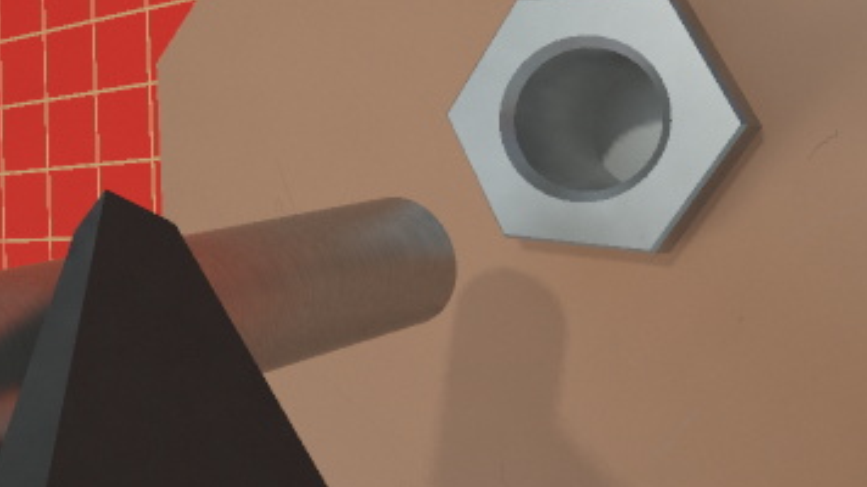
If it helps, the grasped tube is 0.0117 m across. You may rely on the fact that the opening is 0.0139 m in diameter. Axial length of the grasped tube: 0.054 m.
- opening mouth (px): (580, 118)
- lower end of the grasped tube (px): (398, 260)
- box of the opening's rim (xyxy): [509, 46, 658, 191]
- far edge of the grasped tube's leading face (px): (345, 255)
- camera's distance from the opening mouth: 11.8 cm
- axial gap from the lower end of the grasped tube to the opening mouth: 17 mm
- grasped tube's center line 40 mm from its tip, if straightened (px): (87, 282)
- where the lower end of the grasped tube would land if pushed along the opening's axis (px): (484, 255)
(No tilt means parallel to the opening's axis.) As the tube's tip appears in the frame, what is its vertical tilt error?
Tip tilted up
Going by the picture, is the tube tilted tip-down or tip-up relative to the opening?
tip-up
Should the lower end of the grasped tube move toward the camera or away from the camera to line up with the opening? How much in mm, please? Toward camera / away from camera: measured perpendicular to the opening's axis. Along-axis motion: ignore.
toward, 9 mm
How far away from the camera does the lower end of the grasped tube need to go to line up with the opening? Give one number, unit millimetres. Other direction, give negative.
-9
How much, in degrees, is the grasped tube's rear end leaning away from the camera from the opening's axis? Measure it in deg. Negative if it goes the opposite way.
5.0
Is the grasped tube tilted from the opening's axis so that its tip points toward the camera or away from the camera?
toward
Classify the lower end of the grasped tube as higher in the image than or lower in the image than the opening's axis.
lower
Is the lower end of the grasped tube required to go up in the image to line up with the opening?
yes
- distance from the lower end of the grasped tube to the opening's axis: 17 mm
